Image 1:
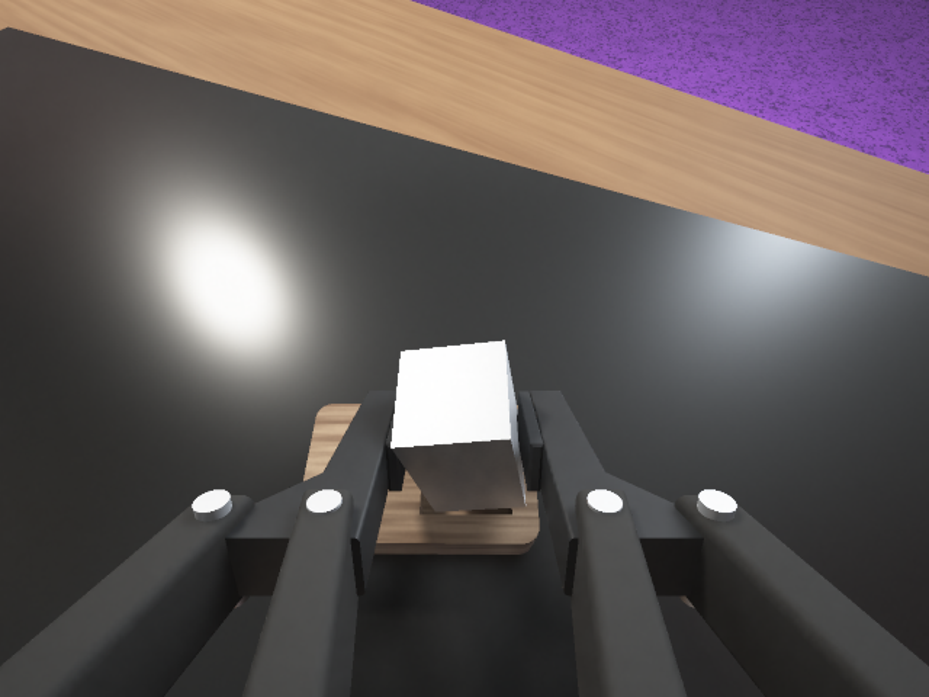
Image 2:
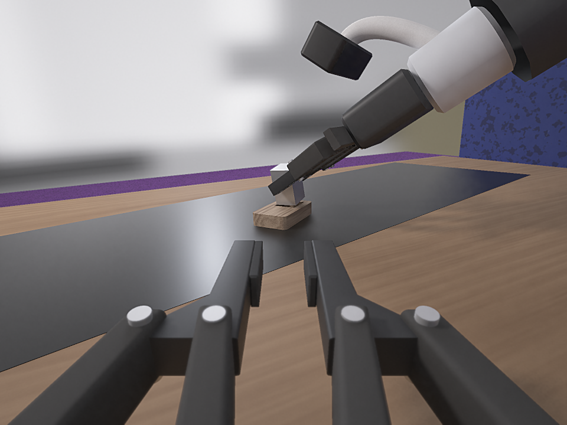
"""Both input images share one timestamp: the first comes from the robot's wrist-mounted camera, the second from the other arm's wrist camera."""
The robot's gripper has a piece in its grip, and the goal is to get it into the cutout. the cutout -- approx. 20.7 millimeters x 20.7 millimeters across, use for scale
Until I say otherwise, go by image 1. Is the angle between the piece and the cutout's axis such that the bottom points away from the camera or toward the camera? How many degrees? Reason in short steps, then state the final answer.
If it were straight, the piece would be seen about 21° from end-on
It's seen about 24° from end-on
Its top leans 24 - 21 = 3° away from the camera, so its bottom points toward the camera
Answer: 3° toward

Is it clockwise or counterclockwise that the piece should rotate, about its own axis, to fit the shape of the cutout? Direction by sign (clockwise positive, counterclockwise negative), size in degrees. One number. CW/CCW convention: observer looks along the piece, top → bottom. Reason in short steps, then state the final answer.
Across its bottom, its midline runs from [437, 469] to [522, 463]
Matched to the cutout, that would run from [437, 468] to [522, 463]
So it's rolled about 0°
Answer: 0

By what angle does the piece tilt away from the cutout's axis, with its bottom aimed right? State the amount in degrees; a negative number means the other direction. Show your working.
Bottom at [479, 466]
30 mm back along its center line: [454, 400]
If it were straight, that would be at [483, 405]
The difference has a component of 29.6 px left
At about 5.55 px/mm, that's 29.6 / 5.55 = 5.3 mm
Its top leans asin(5.3 / 30) = 10° that way, so its bottom points right
Answer: 10

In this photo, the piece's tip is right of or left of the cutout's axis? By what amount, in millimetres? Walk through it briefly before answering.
Bottom at [479, 466], cutout at [465, 469]
Gap along the axis ≈ 2.4 mm
Pushed straight in, it lands at [479, 469]
Its miss has a component of 13.2 px right
Scale that way ≈ 4.26 px/mm
Offset = 13.2 / 4.26 = 3.1 mm
Answer: 3.1 mm right
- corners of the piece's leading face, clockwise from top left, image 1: [438, 430], [519, 423], [526, 507], [435, 512]
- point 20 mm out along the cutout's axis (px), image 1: [466, 434]
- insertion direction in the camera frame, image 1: [0.00, 0.56, 0.83]
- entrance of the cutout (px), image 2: [289, 203]
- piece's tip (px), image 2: [290, 200]
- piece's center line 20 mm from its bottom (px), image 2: [287, 180]
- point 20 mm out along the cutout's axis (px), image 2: [288, 182]
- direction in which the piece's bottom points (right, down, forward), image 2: [0.17, 0.90, 0.40]
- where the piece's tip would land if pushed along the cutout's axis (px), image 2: [291, 203]
